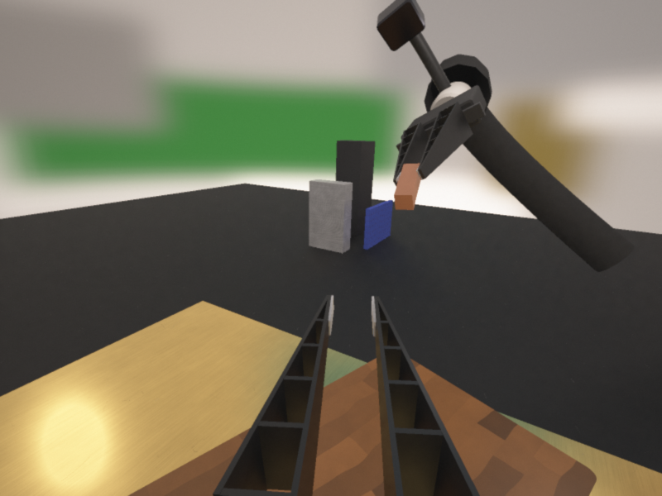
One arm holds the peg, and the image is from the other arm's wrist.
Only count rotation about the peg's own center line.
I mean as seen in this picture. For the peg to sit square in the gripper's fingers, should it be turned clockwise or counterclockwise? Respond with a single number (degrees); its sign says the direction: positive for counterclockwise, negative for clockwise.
26

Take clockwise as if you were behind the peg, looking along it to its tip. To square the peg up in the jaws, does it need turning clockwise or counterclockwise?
Clockwise
